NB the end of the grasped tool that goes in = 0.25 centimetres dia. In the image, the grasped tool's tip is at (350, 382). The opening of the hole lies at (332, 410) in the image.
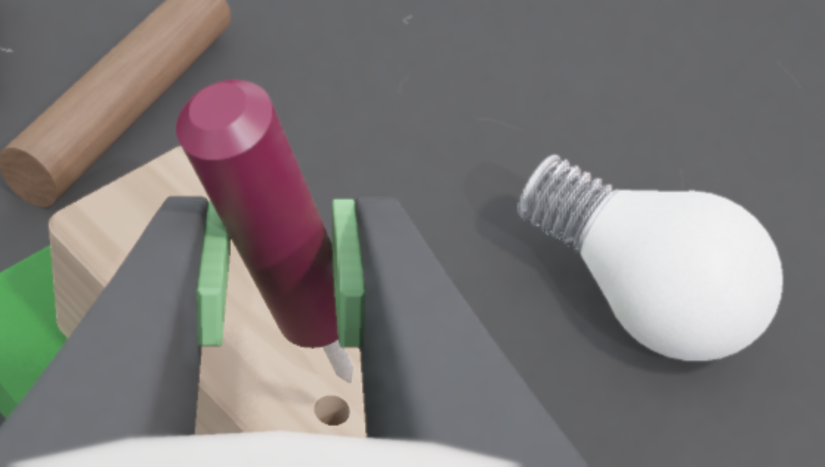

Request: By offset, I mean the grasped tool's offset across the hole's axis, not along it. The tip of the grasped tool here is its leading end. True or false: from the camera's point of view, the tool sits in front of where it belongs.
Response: True
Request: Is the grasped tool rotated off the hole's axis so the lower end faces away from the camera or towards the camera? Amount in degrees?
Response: Away, 12°
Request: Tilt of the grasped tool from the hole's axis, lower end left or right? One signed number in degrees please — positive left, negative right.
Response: -17
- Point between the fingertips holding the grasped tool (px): (281, 223)
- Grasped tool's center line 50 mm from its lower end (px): (242, 157)
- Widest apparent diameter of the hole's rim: 36 px
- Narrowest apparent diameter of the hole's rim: 30 px
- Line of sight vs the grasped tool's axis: 29°
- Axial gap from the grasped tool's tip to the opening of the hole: 8.8 mm
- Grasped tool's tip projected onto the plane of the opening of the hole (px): (343, 421)
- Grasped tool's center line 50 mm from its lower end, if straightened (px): (400, 95)
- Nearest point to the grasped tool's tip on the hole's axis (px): (338, 371)
